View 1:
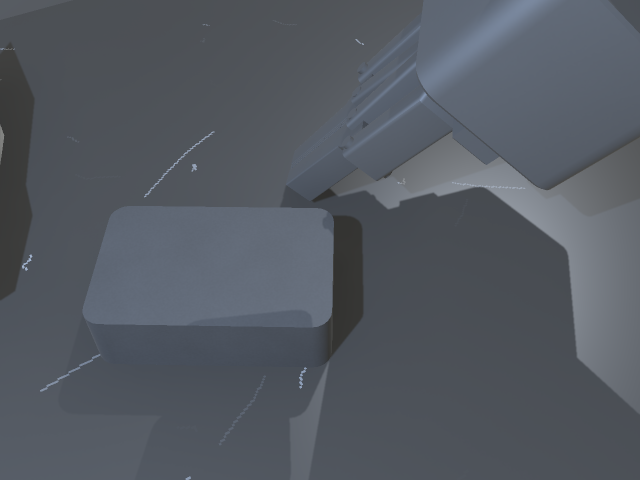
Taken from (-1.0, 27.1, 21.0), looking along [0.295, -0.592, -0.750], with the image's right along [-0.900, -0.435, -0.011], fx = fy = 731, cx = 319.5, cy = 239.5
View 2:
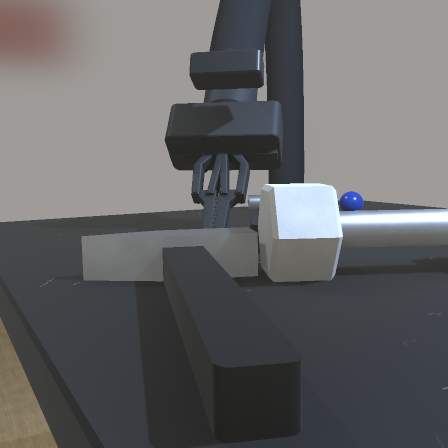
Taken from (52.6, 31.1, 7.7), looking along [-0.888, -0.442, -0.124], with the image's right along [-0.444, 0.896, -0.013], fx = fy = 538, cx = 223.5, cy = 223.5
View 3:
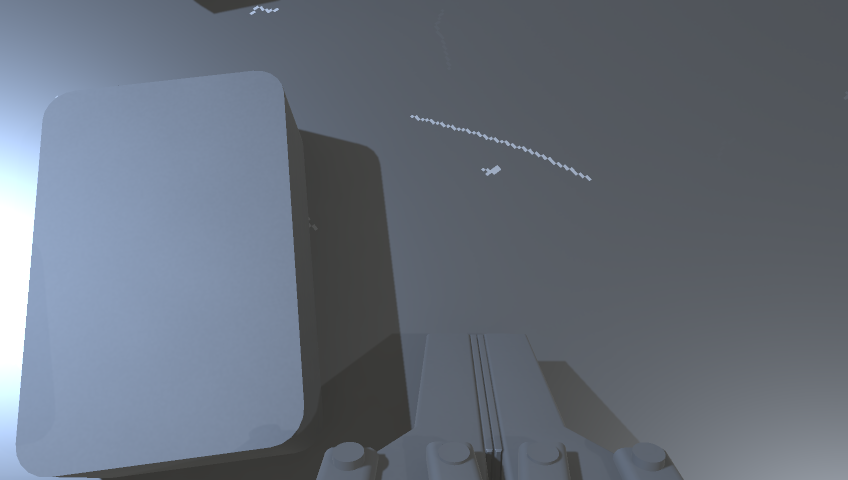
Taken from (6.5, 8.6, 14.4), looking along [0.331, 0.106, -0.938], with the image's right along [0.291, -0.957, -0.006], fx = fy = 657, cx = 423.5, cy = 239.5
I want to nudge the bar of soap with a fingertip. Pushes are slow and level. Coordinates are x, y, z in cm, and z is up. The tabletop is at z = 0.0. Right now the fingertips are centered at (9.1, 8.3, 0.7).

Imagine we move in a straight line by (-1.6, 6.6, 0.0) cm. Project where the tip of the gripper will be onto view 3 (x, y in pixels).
(153, 341)

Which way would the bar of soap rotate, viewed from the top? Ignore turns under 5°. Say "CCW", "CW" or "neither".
CW

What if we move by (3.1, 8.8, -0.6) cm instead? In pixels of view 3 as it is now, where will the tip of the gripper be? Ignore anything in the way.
(162, 140)
